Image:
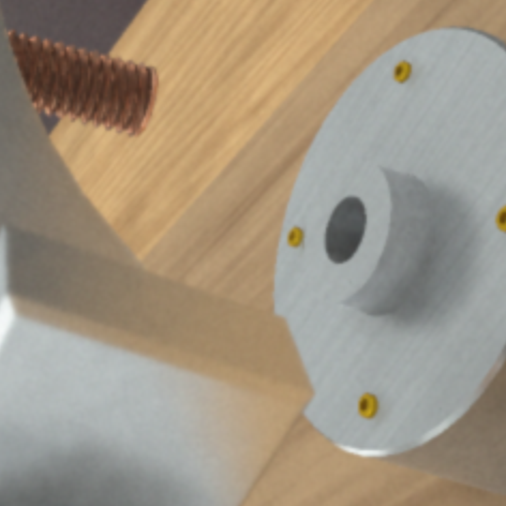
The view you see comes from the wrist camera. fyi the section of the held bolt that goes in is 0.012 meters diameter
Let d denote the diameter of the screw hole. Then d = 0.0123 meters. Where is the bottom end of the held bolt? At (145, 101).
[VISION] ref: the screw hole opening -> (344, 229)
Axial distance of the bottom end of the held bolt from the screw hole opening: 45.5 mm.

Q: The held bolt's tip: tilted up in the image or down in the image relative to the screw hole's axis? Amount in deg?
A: up, 4 degrees

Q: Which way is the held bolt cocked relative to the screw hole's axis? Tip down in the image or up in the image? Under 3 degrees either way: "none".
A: up

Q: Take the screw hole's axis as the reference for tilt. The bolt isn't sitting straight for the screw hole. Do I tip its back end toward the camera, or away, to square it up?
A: Toward

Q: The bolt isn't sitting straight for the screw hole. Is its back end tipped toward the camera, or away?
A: Away

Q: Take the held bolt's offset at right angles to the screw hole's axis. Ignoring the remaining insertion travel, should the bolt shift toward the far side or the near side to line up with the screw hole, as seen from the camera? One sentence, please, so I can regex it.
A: It should shift toward the far side.

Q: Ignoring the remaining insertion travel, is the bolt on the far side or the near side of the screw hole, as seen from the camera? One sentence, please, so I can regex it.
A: It is on the near side.

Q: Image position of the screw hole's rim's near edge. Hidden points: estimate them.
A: (363, 236)

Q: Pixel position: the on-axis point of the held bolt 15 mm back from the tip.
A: (54, 78)

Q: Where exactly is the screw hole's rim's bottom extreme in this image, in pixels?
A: (334, 263)

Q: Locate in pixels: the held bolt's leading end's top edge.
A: (154, 66)

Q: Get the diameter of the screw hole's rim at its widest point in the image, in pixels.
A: 70 px

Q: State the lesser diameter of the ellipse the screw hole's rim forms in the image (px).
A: 38 px

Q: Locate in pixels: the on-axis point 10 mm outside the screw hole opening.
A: (294, 213)

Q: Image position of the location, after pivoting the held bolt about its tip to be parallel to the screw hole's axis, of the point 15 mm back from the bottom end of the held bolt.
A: (58, 72)

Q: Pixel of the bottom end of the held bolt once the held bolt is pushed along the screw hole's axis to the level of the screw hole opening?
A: (393, 185)
